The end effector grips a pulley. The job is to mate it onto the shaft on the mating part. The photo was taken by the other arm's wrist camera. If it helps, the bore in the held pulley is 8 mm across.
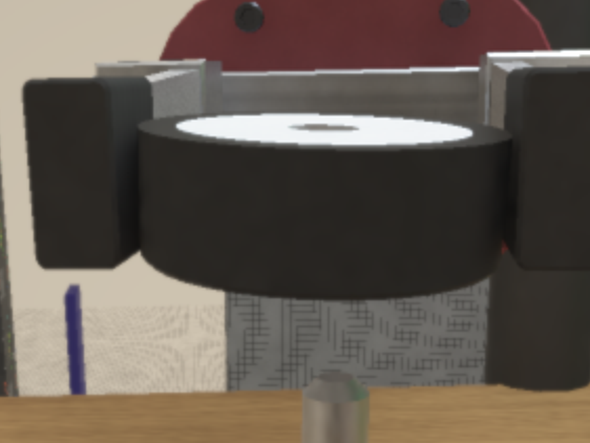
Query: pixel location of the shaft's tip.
(336, 377)

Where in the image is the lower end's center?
(319, 257)

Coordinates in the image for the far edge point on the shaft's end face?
(336, 371)

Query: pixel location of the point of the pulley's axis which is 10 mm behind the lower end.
(322, 169)

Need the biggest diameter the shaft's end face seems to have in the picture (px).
36 px

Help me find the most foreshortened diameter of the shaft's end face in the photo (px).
11 px

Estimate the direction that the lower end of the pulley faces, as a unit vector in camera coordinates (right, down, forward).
[-0.02, 0.94, 0.33]

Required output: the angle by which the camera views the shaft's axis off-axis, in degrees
73°

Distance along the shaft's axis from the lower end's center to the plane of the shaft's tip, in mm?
12.5 mm

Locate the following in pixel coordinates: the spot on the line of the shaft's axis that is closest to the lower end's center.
(337, 267)

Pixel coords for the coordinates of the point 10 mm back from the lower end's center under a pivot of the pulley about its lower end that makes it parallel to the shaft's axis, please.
(320, 169)

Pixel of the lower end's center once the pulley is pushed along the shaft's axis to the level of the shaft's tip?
(317, 362)

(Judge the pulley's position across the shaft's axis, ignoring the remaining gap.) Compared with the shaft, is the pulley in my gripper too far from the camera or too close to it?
It's too far from the camera.

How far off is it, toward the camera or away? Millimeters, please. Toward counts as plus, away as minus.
-5.9 mm

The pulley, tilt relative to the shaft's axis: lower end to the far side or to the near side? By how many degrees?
Far side, 2°

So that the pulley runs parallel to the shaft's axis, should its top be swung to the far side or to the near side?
Far side

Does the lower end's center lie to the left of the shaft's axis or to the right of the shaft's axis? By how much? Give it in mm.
Left, 2.1 mm

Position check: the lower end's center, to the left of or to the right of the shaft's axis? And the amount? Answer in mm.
Left, 2.1 mm

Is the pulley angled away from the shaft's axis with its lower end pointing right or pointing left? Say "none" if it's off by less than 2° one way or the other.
none
